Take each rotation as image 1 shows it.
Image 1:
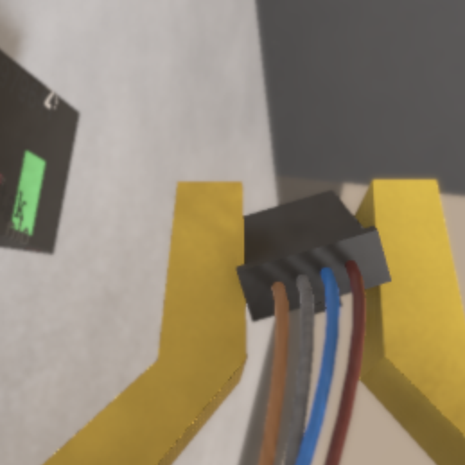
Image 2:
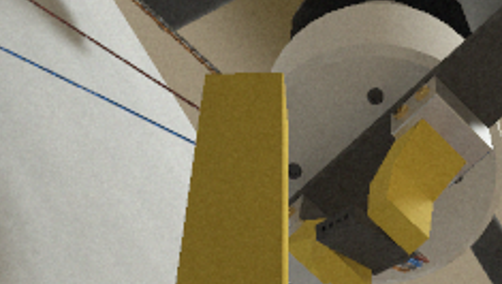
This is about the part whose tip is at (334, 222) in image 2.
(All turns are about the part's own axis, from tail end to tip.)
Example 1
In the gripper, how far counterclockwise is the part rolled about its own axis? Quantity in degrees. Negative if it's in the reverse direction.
16.6
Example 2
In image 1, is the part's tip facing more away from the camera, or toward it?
Away
